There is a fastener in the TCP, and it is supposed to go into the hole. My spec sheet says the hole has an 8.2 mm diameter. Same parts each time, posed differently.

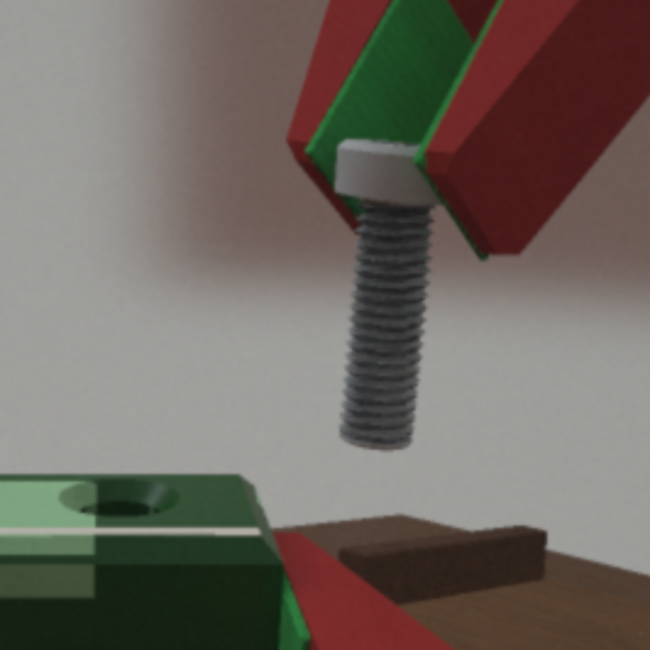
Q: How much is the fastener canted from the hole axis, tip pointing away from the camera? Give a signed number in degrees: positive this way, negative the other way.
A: 2
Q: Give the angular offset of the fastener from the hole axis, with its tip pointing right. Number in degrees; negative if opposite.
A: -2
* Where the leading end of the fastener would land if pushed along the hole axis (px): [372, 476]

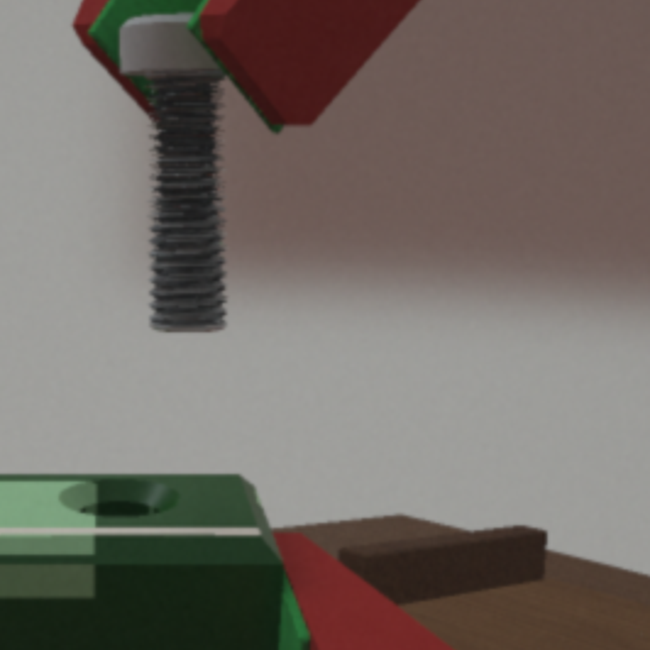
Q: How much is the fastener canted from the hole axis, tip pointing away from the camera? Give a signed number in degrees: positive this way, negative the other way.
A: -2
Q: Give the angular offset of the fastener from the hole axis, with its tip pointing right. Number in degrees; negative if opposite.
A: 1
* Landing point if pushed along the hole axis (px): [185, 475]

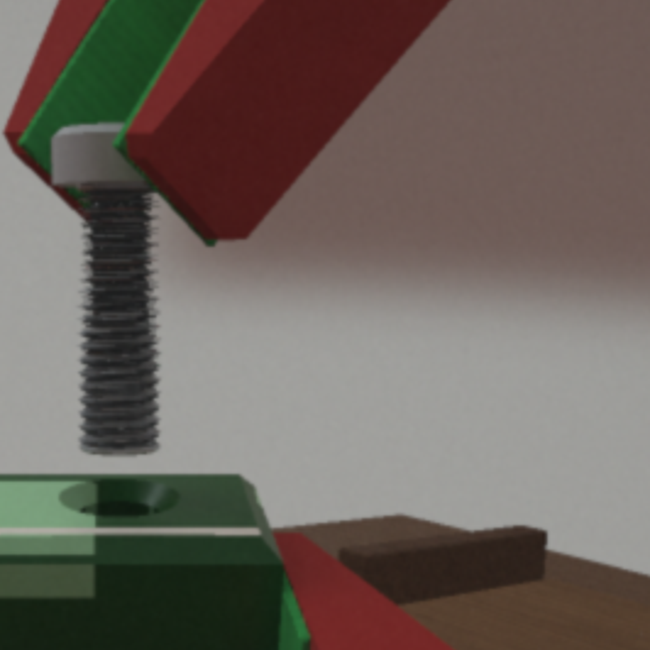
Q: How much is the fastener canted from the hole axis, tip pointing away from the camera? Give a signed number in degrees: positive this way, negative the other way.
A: -6
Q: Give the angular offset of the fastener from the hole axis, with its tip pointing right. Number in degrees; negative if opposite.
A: 0
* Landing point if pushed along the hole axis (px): [119, 496]

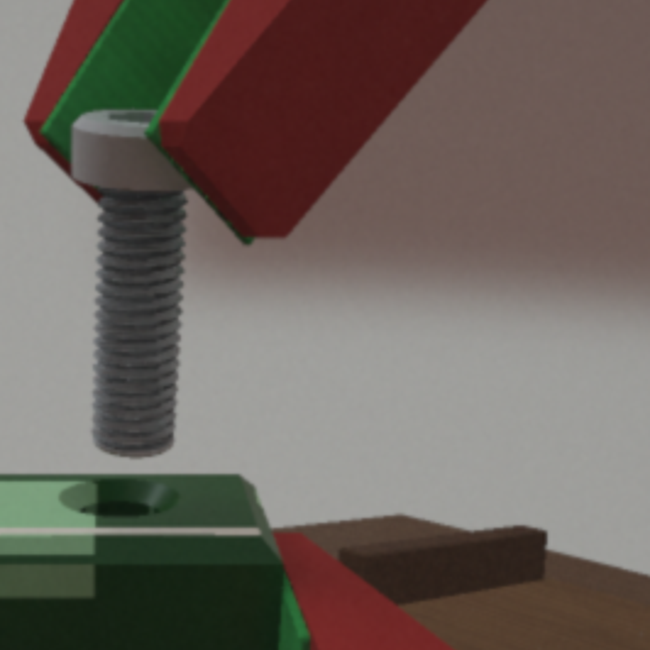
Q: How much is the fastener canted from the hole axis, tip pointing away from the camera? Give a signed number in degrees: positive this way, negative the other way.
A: 8
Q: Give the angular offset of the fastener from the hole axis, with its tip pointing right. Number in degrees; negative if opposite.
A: -2
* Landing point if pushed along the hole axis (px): [132, 502]

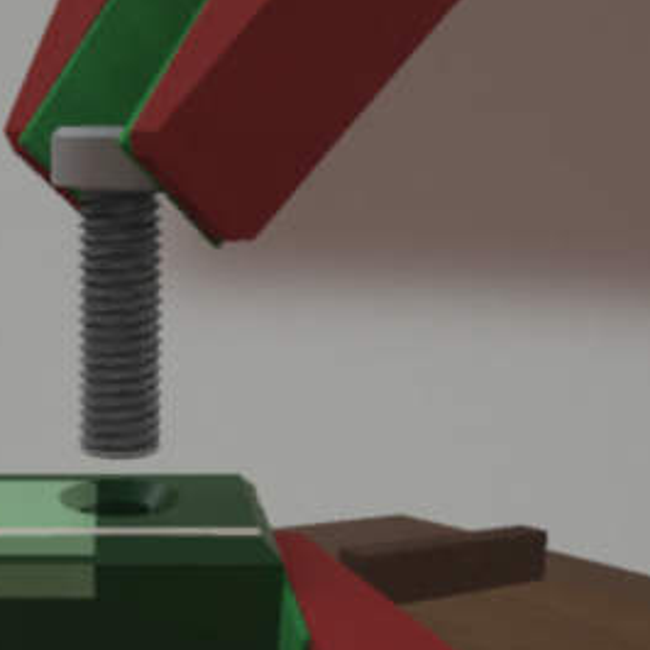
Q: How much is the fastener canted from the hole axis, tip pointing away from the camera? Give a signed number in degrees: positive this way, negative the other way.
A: 0
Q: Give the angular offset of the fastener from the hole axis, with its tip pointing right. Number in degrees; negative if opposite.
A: 0
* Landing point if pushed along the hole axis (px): [119, 496]

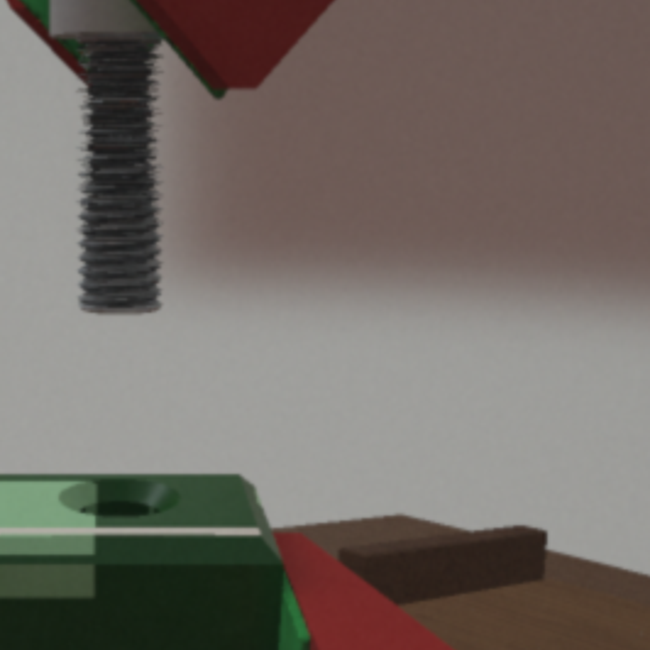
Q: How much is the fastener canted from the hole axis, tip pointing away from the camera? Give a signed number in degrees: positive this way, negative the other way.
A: 0
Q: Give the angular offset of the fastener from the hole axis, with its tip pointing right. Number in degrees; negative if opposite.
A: 0
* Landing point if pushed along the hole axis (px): [119, 496]

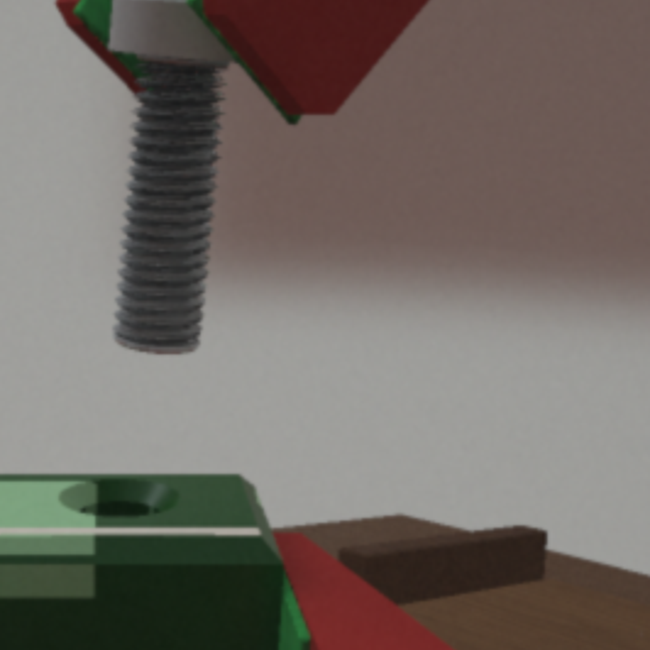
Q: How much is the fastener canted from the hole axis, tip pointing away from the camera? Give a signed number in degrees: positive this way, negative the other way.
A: 5
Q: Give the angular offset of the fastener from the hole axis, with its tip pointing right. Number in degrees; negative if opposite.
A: -5
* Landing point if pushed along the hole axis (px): [153, 518]

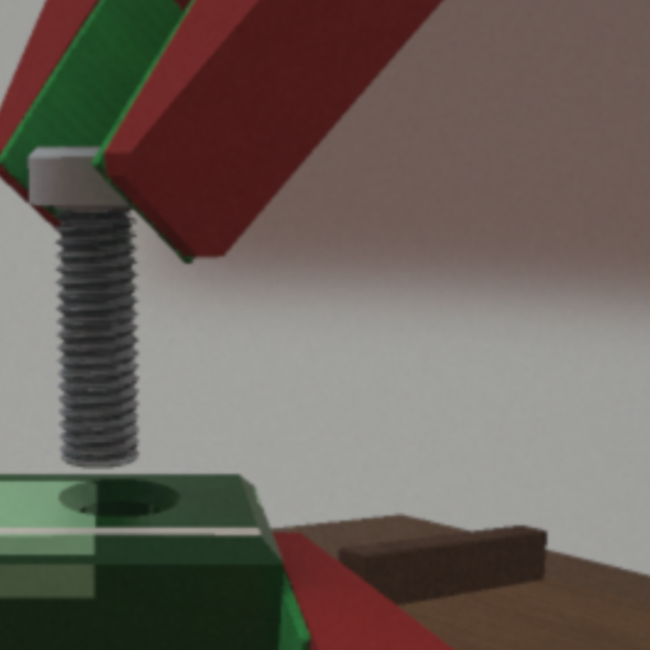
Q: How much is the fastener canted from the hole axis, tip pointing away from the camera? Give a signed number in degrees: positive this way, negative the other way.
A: -1
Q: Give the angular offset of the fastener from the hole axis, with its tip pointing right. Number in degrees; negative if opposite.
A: 1
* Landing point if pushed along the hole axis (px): [99, 486]
